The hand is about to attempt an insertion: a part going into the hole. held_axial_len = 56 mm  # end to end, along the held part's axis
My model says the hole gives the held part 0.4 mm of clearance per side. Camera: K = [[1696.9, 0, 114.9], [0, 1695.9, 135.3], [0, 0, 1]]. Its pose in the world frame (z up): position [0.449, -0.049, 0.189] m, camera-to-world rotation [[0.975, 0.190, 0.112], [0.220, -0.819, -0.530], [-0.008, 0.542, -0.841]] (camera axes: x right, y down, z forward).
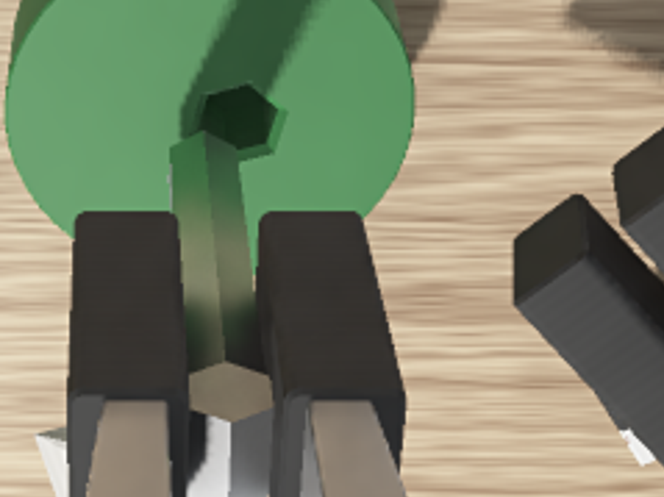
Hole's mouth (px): (238, 123)
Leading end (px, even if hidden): (202, 161)
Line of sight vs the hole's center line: 32.6°
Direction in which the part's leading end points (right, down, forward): [0.00, -0.48, 0.88]
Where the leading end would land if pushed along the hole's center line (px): (201, 146)
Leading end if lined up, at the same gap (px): (239, 139)

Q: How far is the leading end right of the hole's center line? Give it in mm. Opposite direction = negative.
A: -4.7

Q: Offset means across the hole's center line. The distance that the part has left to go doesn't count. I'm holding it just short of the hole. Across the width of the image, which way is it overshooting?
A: To the left.

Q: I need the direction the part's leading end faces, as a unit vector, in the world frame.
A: [0.01, -0.07, -1.00]

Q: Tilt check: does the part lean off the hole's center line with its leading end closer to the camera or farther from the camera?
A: Farther

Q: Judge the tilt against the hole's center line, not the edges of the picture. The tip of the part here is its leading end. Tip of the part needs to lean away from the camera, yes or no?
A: No

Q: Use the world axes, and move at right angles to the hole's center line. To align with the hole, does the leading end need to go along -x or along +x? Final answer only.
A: +x

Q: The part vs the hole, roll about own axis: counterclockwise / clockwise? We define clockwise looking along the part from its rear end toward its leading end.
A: Counterclockwise

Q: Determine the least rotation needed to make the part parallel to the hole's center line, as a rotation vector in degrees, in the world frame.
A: [4, 0, 0]

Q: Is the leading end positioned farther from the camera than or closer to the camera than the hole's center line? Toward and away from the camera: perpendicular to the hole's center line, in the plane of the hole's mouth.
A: Farther

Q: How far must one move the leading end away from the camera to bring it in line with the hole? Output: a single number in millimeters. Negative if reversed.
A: -2.8
